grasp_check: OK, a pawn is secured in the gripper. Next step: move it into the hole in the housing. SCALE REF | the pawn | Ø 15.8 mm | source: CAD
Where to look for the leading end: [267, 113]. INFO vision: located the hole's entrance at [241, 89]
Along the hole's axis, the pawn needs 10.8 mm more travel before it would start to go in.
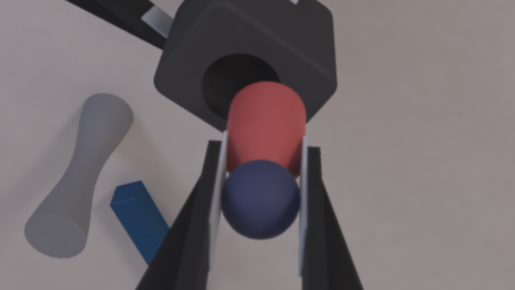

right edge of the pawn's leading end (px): [302, 117]
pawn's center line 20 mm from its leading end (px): [263, 169]
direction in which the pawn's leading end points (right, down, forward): [0.02, -0.53, 0.85]
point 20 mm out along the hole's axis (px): [234, 138]
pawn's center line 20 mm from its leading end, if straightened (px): [263, 169]
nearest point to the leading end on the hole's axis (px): [237, 114]
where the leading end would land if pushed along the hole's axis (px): [269, 88]
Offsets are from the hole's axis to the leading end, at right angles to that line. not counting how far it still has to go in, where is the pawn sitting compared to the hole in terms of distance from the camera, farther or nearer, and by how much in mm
nearer, 1.0 mm
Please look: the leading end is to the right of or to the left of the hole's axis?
right
